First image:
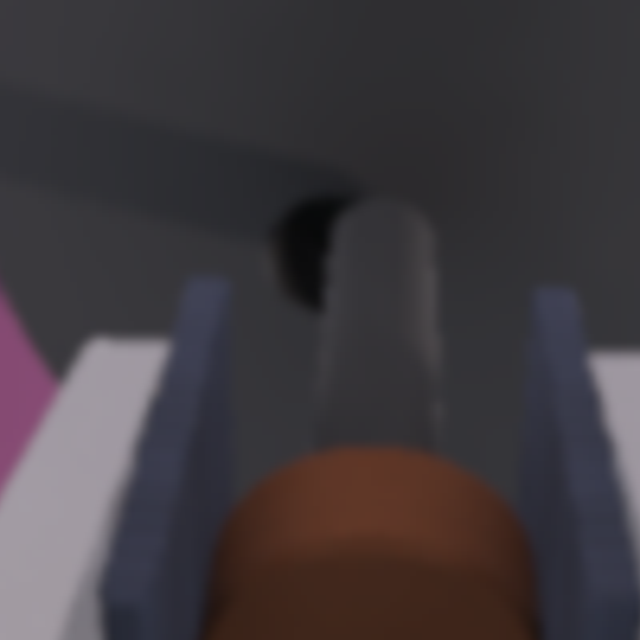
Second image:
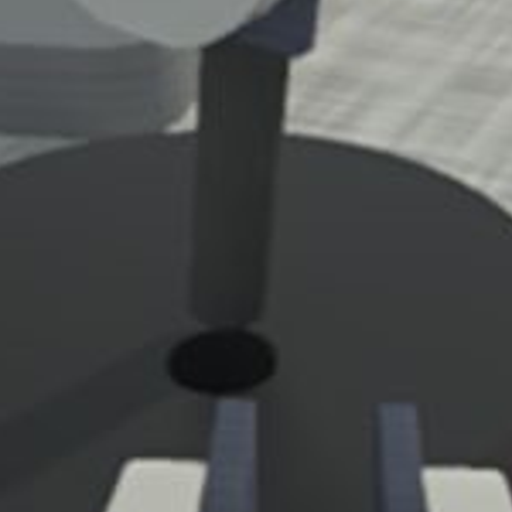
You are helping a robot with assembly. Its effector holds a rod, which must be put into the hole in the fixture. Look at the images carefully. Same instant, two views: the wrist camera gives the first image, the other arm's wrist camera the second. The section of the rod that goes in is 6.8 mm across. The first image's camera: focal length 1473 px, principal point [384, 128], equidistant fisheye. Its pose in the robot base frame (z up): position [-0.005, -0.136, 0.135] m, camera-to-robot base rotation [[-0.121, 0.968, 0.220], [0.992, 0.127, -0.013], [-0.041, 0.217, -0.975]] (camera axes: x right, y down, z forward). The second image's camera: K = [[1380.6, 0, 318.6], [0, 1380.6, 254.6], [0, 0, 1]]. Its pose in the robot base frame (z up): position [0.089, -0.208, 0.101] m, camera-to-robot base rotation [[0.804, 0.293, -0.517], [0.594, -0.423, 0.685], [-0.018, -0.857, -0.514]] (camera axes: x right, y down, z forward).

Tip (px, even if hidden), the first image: [382, 240]
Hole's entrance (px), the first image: [330, 257]
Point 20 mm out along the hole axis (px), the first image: [304, 361]
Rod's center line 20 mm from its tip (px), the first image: [378, 381]
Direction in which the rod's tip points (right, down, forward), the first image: [0.01, -0.33, 0.94]
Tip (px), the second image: [226, 310]
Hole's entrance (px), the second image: [222, 360]
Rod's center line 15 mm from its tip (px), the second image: [238, 151]
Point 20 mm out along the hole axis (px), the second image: [208, 138]
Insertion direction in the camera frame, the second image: [0.02, 0.86, 0.51]
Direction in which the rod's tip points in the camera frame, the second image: [-0.10, 0.84, 0.54]
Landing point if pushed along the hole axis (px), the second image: [227, 331]
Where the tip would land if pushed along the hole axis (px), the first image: [383, 232]

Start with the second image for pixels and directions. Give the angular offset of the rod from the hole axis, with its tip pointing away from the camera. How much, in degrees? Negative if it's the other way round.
2

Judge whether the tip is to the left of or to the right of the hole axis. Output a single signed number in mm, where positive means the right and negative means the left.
0.6

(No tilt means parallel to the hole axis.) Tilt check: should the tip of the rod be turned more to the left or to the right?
right

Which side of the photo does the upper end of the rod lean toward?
The right.

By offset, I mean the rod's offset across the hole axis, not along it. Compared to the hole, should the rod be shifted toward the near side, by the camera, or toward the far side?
Toward the near side, 4.2 mm.

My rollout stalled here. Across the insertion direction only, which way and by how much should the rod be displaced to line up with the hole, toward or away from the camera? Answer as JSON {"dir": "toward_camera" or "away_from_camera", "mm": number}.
{"dir": "toward_camera", "mm": 4.2}

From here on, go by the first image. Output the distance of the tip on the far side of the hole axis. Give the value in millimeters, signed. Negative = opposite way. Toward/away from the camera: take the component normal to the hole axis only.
-2.6

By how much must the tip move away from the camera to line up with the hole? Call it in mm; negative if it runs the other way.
2.6

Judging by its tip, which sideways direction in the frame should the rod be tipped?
Right

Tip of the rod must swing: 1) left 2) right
2
